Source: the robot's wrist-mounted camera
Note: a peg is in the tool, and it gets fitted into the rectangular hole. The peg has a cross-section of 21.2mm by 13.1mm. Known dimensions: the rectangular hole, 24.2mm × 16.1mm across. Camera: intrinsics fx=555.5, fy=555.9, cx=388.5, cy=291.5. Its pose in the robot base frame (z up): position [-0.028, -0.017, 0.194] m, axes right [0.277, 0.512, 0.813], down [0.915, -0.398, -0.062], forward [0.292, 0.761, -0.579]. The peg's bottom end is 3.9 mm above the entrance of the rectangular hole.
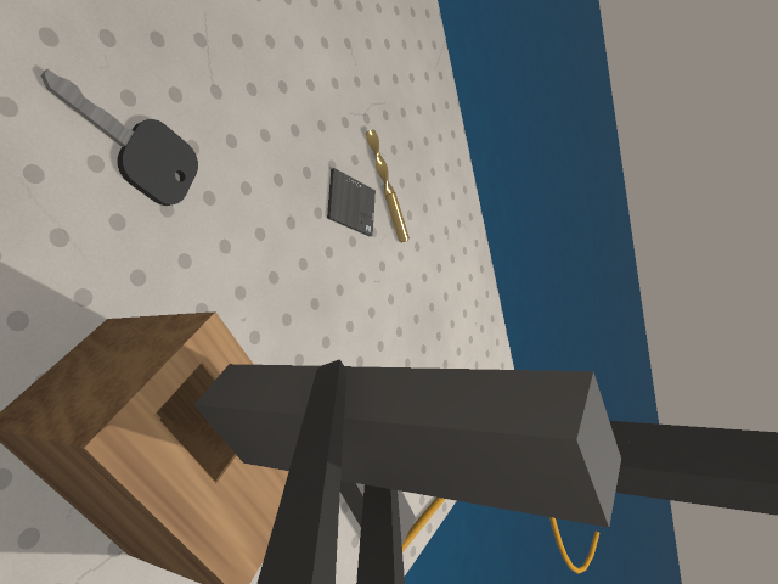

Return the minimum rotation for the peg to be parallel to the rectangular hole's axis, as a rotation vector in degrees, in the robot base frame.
[0, 0, 0]
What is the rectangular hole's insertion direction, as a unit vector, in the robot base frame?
[0.00, 0.00, -1.00]
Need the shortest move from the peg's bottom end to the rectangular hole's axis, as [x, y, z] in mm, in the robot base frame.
[-0.6, -5.2, 0.0]
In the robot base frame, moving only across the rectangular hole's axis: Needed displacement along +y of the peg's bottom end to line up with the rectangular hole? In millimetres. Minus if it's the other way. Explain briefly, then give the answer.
Move toward the bottom of the picture ≈ 2.8 mm, along [0.78, -0.63, 0.00]
Move to the far side ≈ -4.4 mm, along [0.63, 0.78, 0.00]
y: 2.8 × -0.63 + -4.4 × 0.78 = -5.2 mm
So: -5.2
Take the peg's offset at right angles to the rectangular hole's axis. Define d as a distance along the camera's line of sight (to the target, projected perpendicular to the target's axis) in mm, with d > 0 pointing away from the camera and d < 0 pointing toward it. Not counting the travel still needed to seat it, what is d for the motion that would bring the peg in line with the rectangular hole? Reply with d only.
-4.4
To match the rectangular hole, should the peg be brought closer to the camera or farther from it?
Closer
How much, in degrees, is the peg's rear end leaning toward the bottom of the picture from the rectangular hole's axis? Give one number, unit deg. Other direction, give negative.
0
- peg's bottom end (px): [236, 413]
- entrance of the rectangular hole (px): [209, 422]
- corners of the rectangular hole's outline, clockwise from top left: [202, 363], [254, 429], [215, 481], [155, 414]
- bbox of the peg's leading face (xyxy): [194, 364, 272, 463]
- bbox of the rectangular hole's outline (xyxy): [155, 363, 254, 481]
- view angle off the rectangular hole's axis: 37°
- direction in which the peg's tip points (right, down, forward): [-0.81, 0.06, 0.58]
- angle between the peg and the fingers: 63°
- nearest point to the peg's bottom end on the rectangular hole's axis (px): [219, 423]
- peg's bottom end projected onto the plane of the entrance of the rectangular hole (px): [225, 412]
